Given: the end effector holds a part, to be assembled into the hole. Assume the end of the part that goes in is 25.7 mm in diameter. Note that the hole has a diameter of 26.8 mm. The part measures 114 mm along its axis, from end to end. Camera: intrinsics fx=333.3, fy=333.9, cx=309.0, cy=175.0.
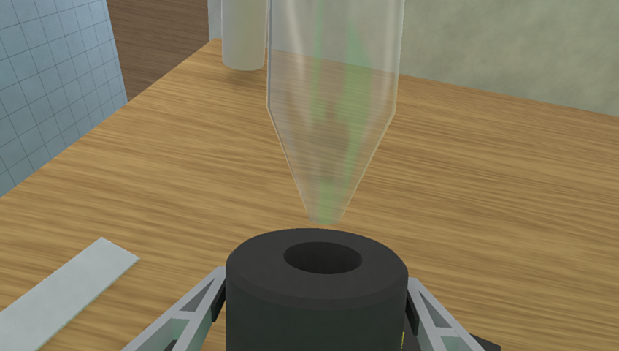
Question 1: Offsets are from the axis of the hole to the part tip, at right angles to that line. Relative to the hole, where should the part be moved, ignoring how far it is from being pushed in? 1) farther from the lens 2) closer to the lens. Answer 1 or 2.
1
